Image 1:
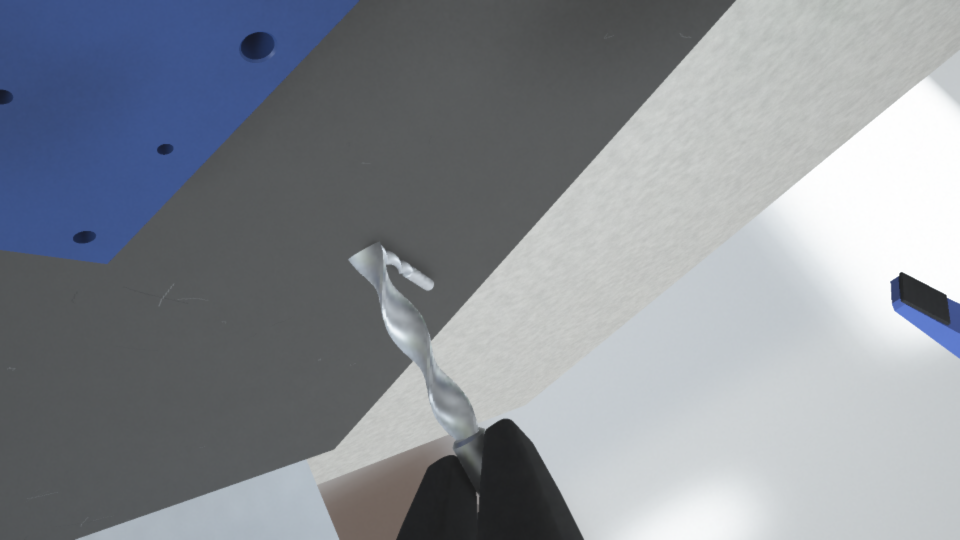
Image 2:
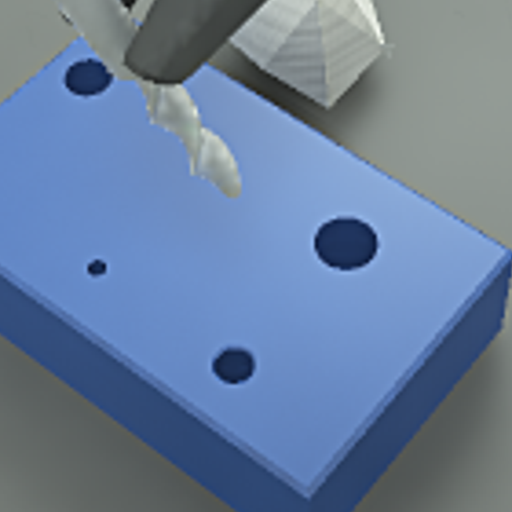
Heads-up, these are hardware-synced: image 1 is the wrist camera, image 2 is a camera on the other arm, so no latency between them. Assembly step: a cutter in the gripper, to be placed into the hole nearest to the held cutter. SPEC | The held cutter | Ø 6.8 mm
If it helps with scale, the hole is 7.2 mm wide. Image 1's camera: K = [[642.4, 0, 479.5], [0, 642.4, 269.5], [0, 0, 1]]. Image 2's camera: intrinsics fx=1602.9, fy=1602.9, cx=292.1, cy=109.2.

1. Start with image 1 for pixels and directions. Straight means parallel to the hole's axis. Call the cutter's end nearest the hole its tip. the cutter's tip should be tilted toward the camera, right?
no

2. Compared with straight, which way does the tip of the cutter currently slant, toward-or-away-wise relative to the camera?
Toward the camera

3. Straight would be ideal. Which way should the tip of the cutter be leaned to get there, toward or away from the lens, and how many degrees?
Away from the lens, 19.1°

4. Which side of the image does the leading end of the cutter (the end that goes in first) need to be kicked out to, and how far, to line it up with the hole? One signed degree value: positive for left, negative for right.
-1.9°

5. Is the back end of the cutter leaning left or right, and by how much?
Right, 1.9°

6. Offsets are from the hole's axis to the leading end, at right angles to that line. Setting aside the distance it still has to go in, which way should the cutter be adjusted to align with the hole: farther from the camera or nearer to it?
Farther

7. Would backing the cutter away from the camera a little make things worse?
No
